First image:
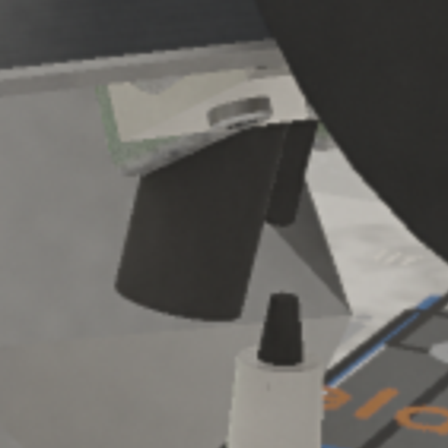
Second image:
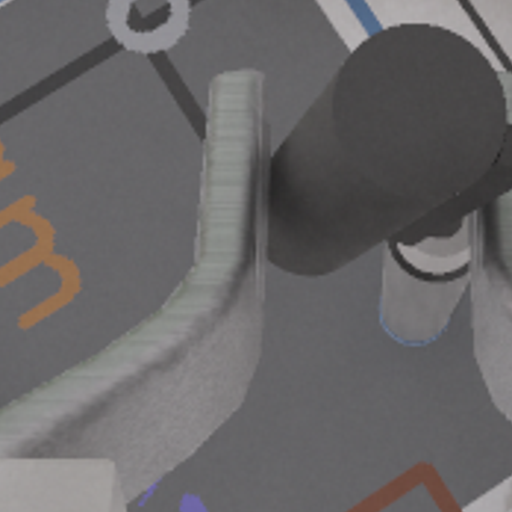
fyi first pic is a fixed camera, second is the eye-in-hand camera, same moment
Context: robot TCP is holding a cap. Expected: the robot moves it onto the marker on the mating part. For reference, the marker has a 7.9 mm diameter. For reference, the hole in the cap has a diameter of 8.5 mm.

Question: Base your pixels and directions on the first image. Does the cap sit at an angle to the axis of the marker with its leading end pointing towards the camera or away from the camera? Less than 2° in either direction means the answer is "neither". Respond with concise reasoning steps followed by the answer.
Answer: If it were straight, the cap would be seen about 72° from end-on
It's seen about 78° from end-on
Its rear end leans 78 - 72 = 6° away from the camera, so its leading end points towards the camera
Final answer: towards
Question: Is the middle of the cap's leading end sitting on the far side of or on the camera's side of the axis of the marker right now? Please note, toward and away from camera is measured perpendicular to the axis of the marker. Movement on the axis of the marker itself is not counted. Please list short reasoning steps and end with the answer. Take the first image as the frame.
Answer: Leading end at (176, 303), marker at (284, 296)
Gap along the axis ≈ 1.2 mm
Pushed straight on, it lands at (176, 317)
Its miss has a component of 27.1 px towards the camera
Scale that way ≈ 3.72 px/mm
Offset = 27.1 / 3.72 = 7.3 mm
Final answer: camera's side
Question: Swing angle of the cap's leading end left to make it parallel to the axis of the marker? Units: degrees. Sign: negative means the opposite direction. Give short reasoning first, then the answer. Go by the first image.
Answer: Leading end at (176, 303)
10 mm back along its center line: (204, 187)
If it were straight, that would be at (183, 187)
The difference has a component of 20.8 px right
At about 12.46 px/mm, that's 20.8 / 12.46 = 1.7 mm
Its rear end leans asin(1.7 / 10) = 10° that way, so its leading end points left
Final answer: -10
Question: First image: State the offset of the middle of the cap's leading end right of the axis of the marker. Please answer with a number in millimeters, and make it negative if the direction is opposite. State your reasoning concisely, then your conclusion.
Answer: Leading end at (176, 303), marker at (284, 296)
Gap along the axis ≈ 1.2 mm
Pushed straight on, it lands at (176, 317)
Its miss has a component of 107.1 px left
Scale that way ≈ 12.21 px/mm
Offset = 107.1 / 12.21 = 8.8 mm
Final answer: -8.8
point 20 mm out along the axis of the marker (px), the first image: (301, 65)
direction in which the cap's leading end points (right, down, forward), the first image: [-0.20, 0.95, 0.23]
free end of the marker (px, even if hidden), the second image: (444, 206)
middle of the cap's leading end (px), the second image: (308, 212)
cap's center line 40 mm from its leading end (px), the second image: (420, 110)
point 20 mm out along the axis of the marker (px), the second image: (457, 159)
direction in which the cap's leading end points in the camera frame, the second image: [-0.20, 0.22, 0.96]
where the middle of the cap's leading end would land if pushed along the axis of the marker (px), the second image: (309, 215)
